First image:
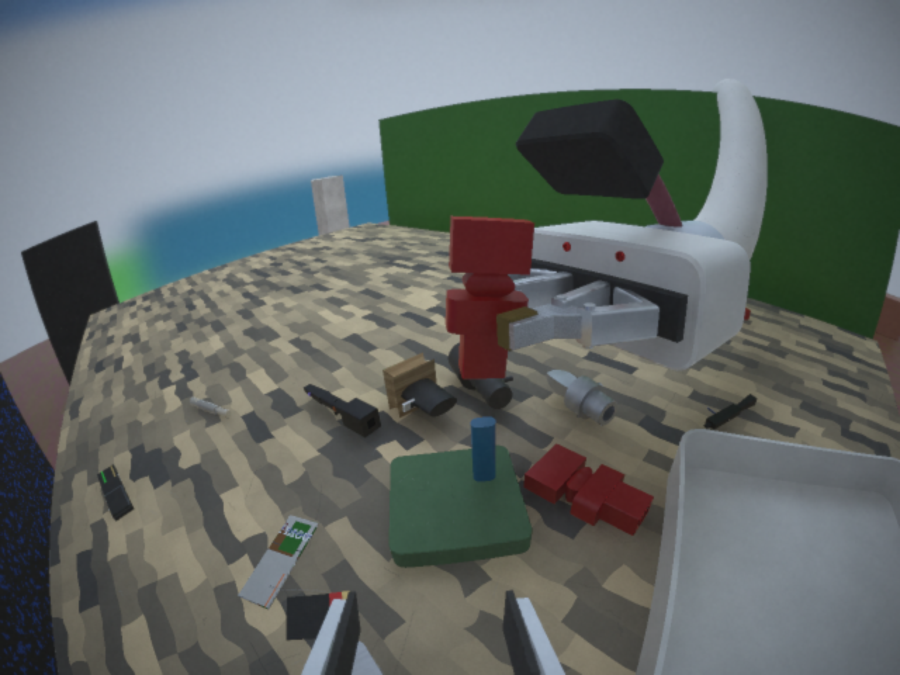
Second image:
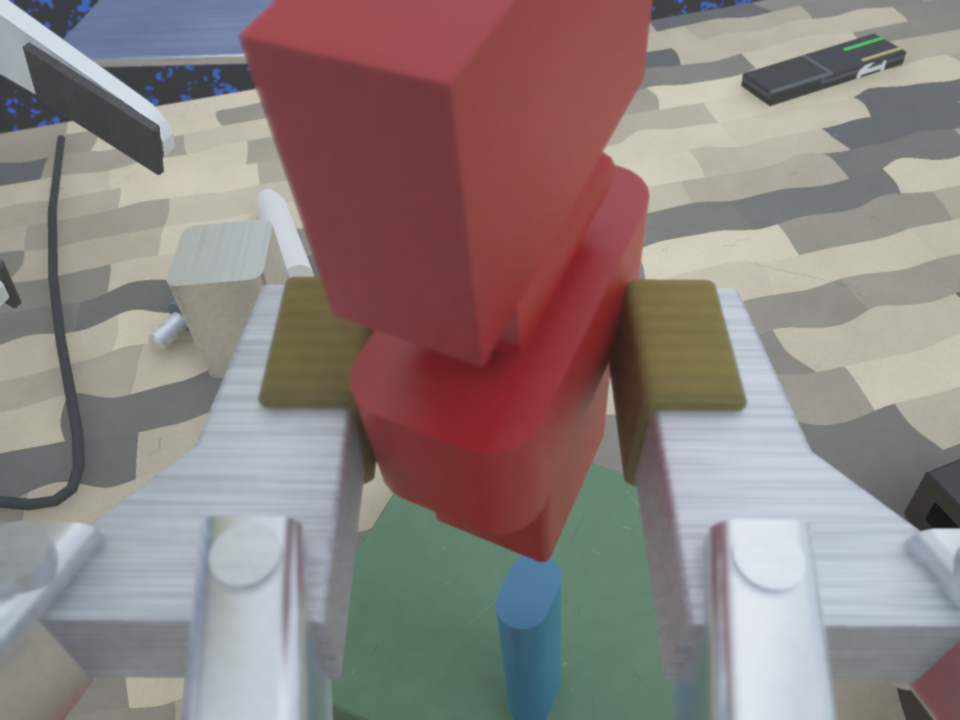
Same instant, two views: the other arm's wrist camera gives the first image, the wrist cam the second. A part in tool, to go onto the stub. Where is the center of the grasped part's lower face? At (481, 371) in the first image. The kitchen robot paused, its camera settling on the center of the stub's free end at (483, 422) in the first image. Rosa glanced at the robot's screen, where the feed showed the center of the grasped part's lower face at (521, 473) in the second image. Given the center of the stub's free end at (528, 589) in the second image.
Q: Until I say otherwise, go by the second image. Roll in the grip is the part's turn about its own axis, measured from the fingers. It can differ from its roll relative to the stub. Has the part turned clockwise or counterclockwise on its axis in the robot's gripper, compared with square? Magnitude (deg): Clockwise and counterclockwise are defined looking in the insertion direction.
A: 24.9° clockwise
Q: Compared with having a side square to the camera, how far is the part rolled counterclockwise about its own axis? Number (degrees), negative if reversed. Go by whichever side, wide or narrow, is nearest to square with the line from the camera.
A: -26.5
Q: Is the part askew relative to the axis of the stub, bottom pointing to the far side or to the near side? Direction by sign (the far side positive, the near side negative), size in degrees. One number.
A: +7.3
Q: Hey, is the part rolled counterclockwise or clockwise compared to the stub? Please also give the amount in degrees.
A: 0.0°
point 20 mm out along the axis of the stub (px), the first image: (481, 386)
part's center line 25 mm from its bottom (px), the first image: (485, 316)
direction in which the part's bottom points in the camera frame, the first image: [-0.04, 0.92, 0.40]
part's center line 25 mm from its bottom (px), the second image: (514, 343)
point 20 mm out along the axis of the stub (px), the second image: (523, 511)
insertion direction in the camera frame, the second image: [0.07, 0.68, 0.73]
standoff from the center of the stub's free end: 28 mm
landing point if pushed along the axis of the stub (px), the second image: (528, 589)
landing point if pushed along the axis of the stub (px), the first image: (482, 422)
